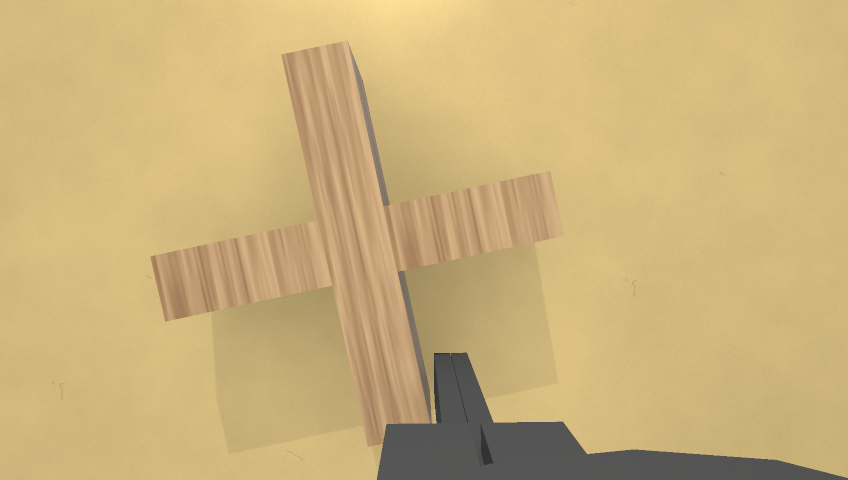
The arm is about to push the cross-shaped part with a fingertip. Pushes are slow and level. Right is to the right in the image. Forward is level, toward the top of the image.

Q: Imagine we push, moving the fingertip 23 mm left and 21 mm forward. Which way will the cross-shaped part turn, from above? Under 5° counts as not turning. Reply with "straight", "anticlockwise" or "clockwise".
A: clockwise
